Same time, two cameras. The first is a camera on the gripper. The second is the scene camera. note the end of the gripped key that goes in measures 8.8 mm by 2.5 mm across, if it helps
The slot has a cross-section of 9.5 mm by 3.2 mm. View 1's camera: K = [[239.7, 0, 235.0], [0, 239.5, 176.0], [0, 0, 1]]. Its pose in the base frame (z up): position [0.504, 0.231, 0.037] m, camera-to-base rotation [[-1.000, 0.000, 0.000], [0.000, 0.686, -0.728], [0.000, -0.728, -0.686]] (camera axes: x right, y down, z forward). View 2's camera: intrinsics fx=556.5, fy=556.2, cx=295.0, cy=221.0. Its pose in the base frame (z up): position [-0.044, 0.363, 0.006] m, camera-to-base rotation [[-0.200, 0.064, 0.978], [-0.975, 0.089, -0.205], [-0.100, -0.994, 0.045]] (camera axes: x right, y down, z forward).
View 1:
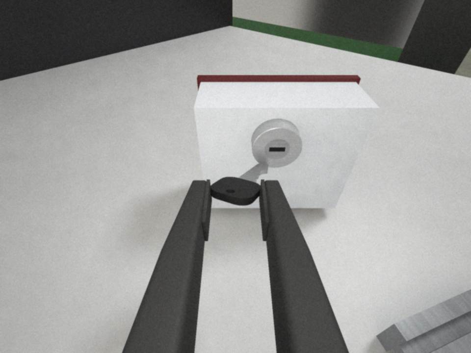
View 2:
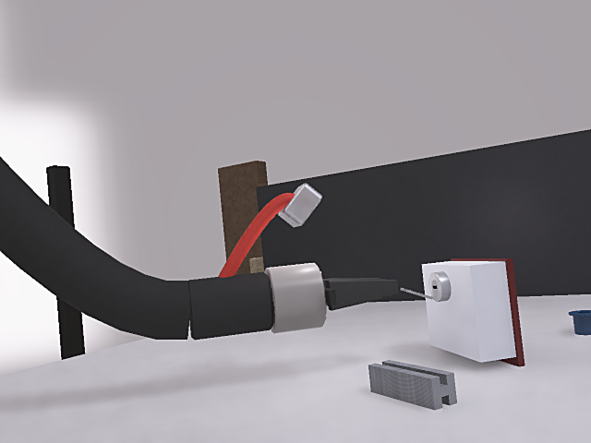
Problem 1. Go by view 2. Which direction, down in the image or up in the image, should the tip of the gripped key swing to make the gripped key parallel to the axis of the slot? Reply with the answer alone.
up

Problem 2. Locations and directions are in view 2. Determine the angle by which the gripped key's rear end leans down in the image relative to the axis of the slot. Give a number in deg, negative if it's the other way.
-24

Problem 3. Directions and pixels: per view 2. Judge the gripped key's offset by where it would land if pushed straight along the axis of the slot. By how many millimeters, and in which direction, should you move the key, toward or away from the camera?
6.8 mm toward the camera

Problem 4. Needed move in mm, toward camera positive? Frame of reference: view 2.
6.8 mm

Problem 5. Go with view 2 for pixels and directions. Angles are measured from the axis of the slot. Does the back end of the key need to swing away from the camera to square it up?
No
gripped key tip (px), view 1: x=266, y=165
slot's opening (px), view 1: x=277, y=149
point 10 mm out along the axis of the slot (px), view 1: x=279, y=160
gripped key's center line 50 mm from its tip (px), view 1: x=229, y=194
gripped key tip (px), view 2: x=432, y=298
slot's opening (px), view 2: x=434, y=287
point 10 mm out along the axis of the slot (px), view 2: x=425, y=288
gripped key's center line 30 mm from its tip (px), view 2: x=403, y=289
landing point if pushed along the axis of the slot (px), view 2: x=433, y=298
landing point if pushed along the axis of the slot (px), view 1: x=266, y=164
